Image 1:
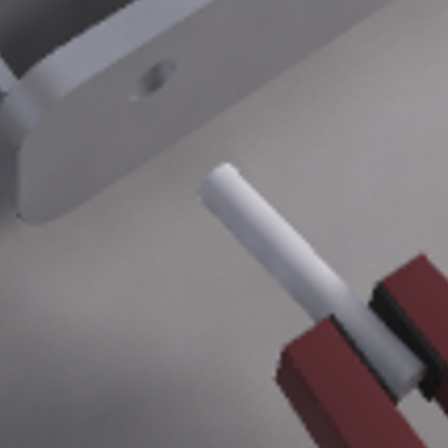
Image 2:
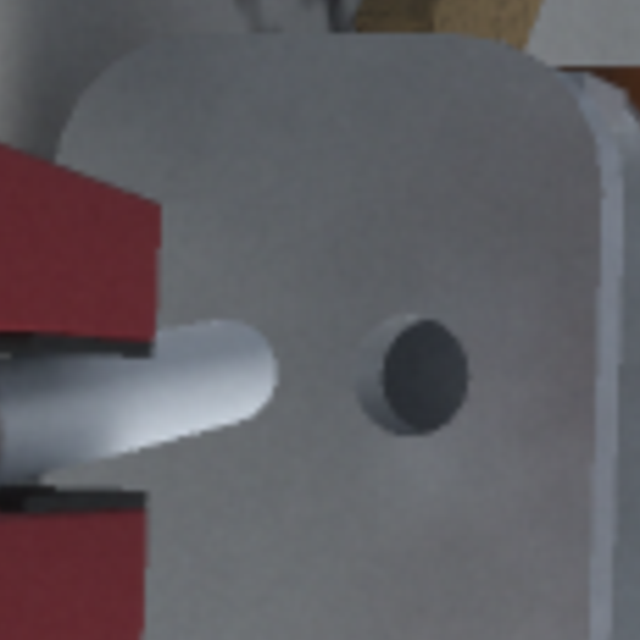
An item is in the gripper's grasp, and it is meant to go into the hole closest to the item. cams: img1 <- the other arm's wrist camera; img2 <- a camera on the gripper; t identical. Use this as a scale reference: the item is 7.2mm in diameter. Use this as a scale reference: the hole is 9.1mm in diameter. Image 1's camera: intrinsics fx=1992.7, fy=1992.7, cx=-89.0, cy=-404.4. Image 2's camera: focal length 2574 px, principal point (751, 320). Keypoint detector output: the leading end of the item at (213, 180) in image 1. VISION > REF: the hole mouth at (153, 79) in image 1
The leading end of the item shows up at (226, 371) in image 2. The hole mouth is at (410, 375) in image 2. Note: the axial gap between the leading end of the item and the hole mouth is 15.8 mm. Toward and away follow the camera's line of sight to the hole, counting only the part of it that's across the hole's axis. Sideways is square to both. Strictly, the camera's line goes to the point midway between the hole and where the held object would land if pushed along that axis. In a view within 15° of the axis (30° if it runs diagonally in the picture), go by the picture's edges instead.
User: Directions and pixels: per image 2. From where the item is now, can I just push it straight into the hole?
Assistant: Not yet. Swing the item's tail end 5 deg toward the top of the picture, pivoting on its tip. Move the item 7.9 mm nearer to the camera. Then slide it straight in.
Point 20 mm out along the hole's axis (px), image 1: (233, 179)
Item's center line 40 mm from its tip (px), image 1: (405, 380)
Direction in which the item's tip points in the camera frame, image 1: [-0.61, -0.56, 0.56]
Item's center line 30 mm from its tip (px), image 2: (32, 413)
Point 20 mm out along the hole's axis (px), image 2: (313, 374)
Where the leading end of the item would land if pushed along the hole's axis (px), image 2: (309, 372)
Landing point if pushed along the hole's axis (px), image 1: (151, 103)
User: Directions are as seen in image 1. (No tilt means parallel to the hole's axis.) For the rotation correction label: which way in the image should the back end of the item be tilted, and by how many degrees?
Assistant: Left, 5°
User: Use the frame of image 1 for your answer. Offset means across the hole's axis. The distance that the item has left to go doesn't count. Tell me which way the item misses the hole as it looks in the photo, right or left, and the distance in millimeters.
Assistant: Left, 2.6 millimeters
